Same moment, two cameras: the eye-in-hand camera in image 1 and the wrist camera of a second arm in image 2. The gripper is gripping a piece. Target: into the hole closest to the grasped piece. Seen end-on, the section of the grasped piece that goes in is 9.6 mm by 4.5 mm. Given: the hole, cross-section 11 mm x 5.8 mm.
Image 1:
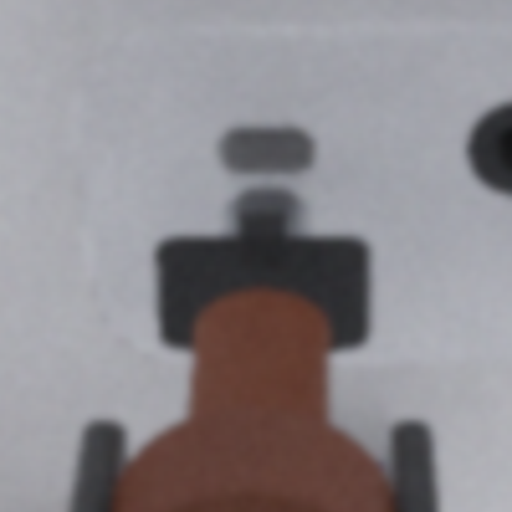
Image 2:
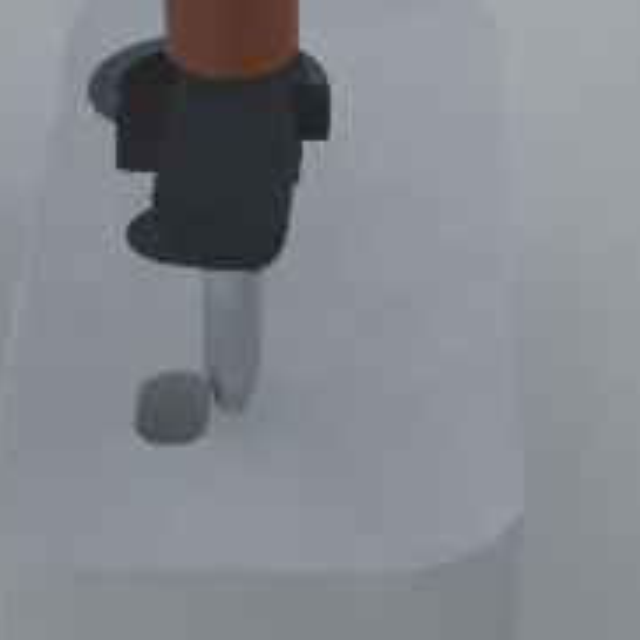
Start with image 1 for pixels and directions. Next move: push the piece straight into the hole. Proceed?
Not yet. Tilt the piece's tail end 3° left, pivoting on its tip. Roll it 2° counterclockwise, as seen from its tail end. Shift the piece 0.9 mm left and 4.9 mm closer to the camera. Then guide it straight in.
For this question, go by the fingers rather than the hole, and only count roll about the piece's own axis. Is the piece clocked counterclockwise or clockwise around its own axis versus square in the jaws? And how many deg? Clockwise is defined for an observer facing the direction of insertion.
0°
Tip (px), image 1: [267, 196]
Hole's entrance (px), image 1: [266, 151]
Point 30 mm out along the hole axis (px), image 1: [244, 282]
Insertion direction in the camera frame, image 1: [0.05, -0.44, 0.89]
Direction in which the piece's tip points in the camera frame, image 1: [0.00, -0.47, 0.88]
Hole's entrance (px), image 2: [173, 406]
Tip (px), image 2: [234, 395]
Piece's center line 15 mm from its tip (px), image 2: [233, 221]
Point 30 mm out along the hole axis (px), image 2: [153, 51]
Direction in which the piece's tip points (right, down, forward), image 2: [-0.02, 0.74, 0.67]
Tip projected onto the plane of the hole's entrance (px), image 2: [234, 406]
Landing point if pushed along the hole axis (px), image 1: [268, 192]
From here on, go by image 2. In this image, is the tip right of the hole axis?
Yes
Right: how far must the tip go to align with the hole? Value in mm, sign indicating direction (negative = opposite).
-4.9
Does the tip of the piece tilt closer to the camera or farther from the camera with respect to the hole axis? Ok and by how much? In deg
3° closer
